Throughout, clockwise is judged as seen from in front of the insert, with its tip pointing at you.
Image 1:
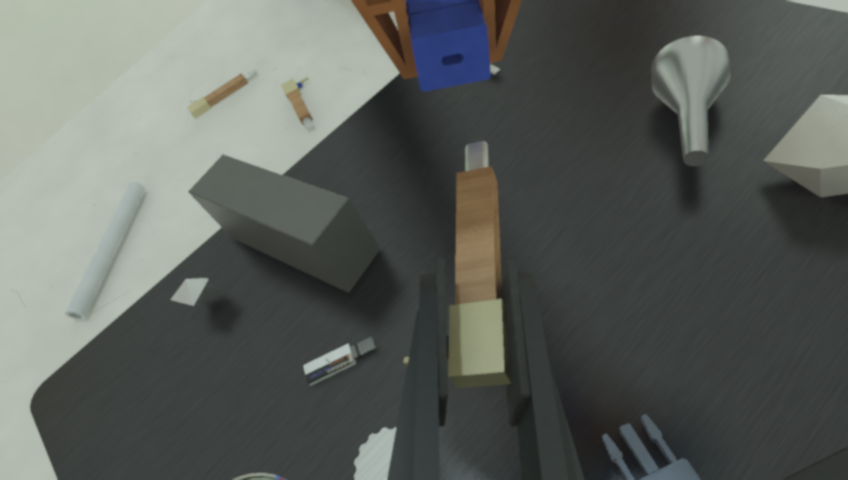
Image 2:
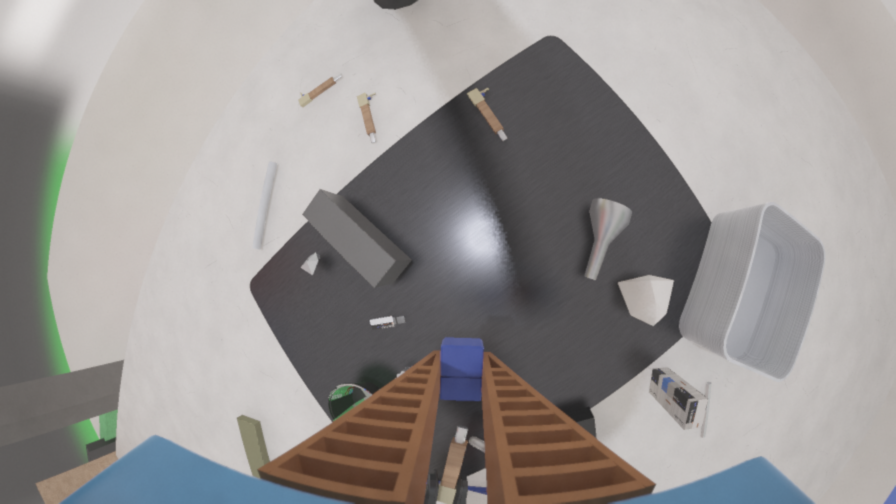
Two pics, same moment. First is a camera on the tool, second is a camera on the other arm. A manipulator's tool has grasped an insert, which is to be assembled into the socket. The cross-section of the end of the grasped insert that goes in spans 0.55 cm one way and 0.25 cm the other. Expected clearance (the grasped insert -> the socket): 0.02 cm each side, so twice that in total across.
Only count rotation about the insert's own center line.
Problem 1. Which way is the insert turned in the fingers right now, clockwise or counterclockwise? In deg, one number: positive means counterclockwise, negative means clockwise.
-19
